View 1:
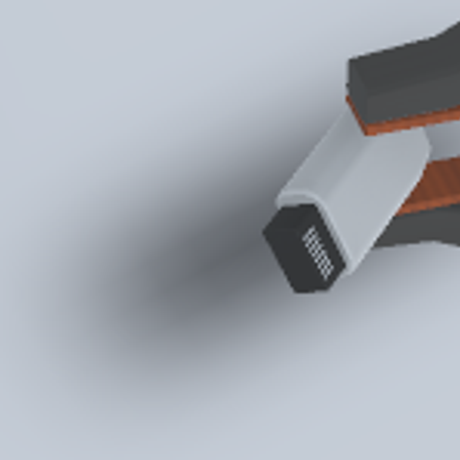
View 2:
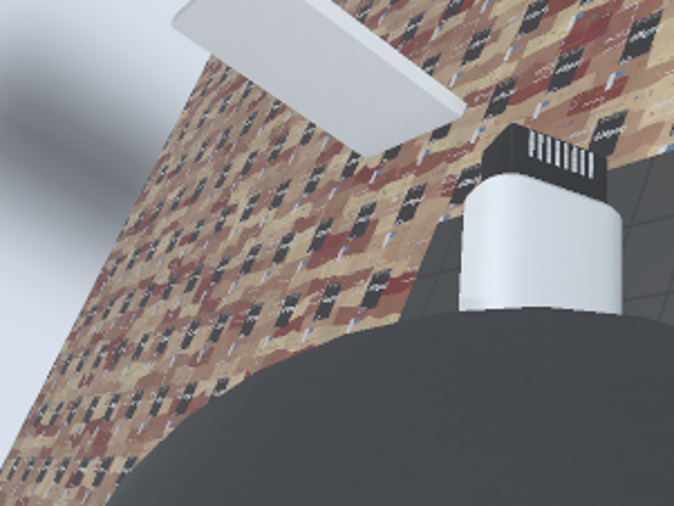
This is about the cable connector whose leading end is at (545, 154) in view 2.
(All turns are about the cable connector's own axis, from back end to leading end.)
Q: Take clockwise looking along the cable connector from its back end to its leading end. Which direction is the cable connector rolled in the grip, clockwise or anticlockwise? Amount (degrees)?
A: Clockwise, 30 degrees
